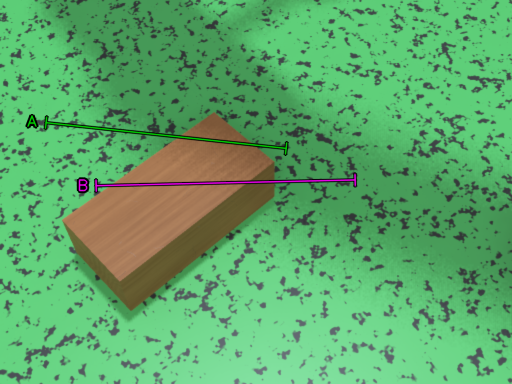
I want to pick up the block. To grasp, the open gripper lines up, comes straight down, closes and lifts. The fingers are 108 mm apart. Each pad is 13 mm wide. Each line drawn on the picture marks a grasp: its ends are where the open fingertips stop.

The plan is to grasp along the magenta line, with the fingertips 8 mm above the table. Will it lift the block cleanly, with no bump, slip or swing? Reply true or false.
true
